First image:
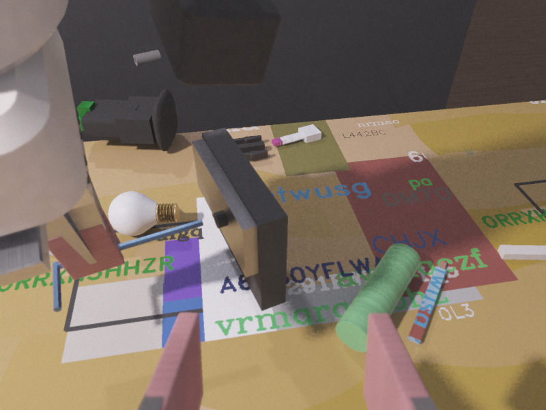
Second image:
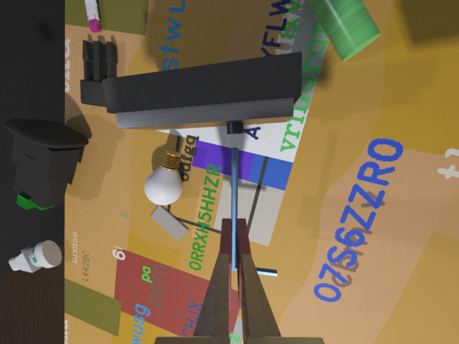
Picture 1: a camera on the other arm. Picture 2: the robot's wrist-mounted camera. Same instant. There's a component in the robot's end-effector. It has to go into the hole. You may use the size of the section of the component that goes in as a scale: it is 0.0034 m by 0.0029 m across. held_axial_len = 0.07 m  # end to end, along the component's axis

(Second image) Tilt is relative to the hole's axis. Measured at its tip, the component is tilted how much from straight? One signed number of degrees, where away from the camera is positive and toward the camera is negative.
-4°
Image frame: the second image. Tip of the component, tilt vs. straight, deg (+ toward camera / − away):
4°
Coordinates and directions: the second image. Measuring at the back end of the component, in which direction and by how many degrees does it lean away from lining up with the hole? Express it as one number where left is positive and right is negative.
+3°
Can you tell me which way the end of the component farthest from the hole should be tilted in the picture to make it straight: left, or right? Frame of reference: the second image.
Right
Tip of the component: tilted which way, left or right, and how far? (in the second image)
3° to the right
